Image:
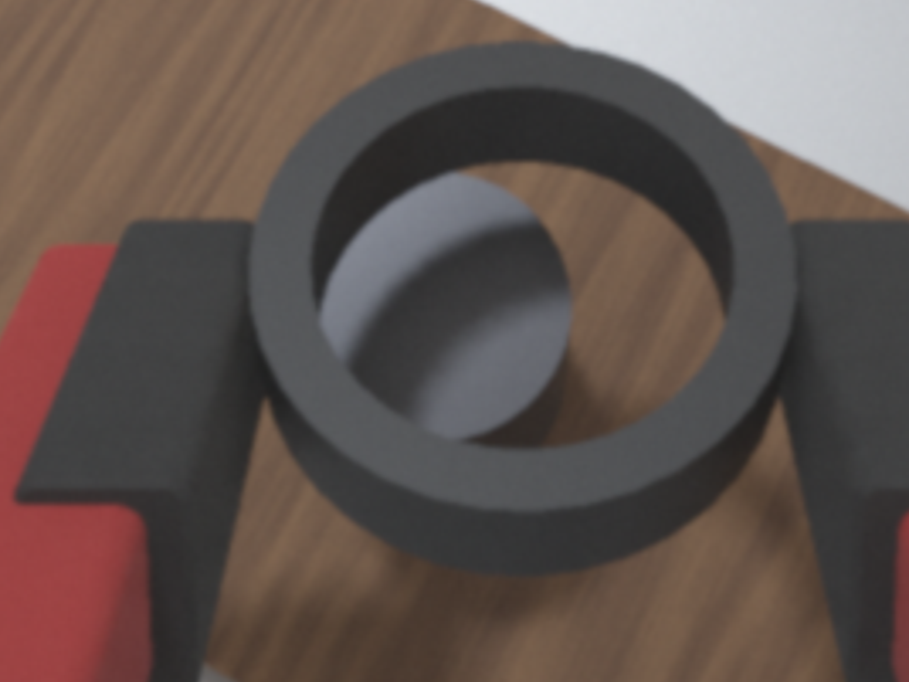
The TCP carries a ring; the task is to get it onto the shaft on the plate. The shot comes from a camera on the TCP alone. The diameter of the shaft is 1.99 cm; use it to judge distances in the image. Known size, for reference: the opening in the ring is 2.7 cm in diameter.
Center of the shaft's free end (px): (434, 303)
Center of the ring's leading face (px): (521, 330)
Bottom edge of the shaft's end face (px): (432, 441)
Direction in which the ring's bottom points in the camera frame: [-0.01, 0.69, 0.73]
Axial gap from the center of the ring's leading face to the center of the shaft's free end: 13.7 mm
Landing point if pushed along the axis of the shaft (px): (522, 381)
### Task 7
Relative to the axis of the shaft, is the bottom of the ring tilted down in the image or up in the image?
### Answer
Down
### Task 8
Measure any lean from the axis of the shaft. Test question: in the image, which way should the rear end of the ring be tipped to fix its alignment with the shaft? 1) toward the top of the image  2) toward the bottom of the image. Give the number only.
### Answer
2
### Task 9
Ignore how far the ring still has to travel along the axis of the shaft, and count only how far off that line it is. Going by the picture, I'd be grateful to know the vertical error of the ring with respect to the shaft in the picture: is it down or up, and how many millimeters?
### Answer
Down, 5.7 mm
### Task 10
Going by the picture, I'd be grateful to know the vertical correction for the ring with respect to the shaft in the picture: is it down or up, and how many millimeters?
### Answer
Up, 5.7 mm
